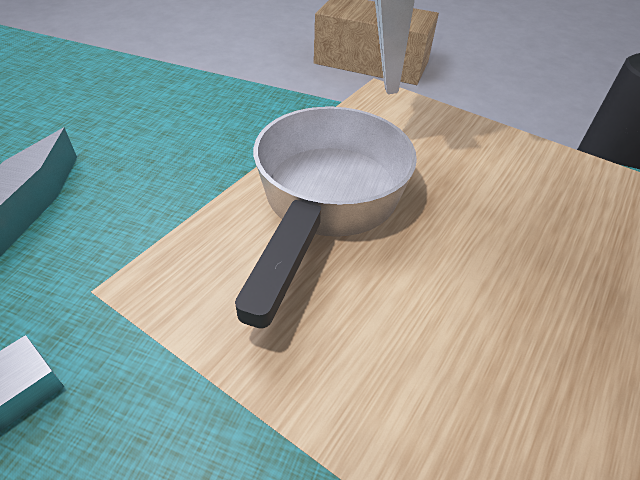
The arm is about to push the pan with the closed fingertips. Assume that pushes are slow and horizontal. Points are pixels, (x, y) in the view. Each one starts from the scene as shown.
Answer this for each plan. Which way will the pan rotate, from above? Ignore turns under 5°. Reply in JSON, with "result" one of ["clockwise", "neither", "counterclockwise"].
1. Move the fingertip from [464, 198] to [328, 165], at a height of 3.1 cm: {"result": "neither"}
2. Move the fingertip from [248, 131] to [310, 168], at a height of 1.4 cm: {"result": "neither"}
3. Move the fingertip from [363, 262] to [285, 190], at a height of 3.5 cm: {"result": "clockwise"}
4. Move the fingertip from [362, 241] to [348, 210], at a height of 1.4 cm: {"result": "neither"}
